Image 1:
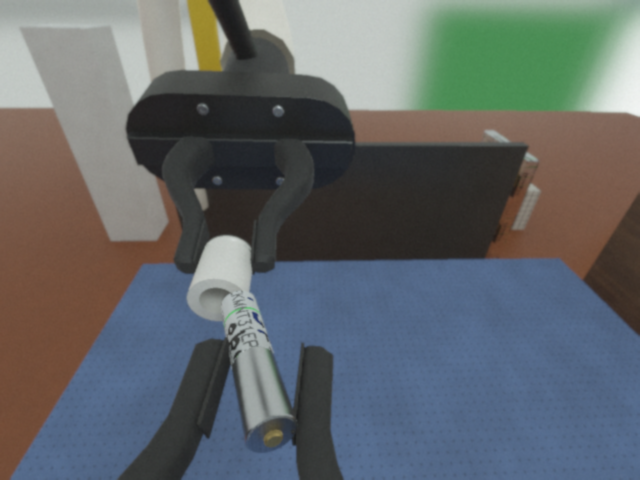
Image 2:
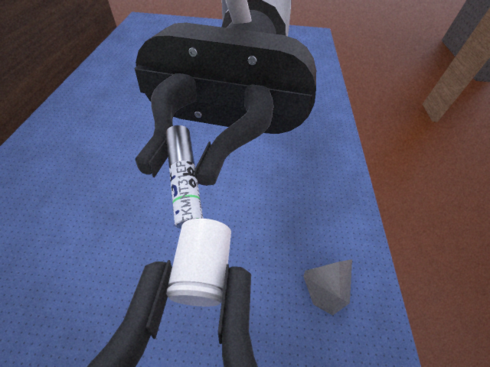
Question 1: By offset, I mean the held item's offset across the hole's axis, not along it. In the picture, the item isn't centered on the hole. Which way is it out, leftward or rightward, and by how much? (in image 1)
Rightward, 6.4 mm

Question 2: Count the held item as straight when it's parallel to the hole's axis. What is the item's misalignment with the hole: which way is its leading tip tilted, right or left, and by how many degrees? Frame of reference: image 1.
Left, 13.6 degrees

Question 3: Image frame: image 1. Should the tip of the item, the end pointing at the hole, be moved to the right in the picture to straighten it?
Yes

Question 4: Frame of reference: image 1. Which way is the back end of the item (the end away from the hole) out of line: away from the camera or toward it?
Toward it

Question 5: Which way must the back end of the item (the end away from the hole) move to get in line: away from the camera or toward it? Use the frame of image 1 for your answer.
Away from the camera

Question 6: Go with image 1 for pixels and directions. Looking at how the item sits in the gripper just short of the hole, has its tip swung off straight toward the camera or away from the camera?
Its tip has swung 12.5° away from the camera.
